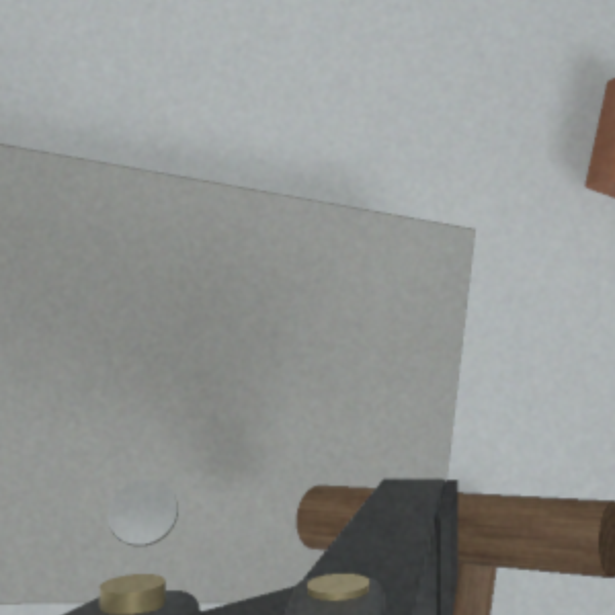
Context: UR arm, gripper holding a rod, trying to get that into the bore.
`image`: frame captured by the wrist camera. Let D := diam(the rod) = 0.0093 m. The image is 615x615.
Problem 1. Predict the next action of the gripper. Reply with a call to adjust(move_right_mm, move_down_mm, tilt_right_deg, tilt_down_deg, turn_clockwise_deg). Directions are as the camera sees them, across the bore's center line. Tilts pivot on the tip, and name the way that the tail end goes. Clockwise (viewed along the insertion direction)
adjust(-22.9, 0.2, -35, 3, 0)

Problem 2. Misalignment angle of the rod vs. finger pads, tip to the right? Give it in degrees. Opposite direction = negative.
-60

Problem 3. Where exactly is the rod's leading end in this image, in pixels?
(317, 516)

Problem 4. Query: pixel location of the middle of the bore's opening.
(143, 513)

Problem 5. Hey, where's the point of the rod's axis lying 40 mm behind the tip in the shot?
(560, 535)

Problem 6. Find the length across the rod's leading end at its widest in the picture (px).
65 px

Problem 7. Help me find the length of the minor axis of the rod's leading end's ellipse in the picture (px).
41 px

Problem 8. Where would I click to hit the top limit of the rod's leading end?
(316, 485)

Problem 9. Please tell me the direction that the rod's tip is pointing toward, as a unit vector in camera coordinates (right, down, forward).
[-0.87, 0.06, 0.49]

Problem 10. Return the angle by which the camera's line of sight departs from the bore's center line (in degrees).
12°

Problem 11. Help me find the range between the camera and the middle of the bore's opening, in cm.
15.7 cm

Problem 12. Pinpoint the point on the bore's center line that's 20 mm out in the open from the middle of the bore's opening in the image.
(157, 540)

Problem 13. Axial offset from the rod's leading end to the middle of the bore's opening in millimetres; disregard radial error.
Can't tell exactly from nearly end-on: roughly 1 to 17 mm. A side view would settle it.

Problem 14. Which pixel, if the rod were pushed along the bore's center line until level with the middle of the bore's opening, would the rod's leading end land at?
(293, 499)

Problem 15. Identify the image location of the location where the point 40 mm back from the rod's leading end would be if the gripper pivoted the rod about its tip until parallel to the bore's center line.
(411, 585)
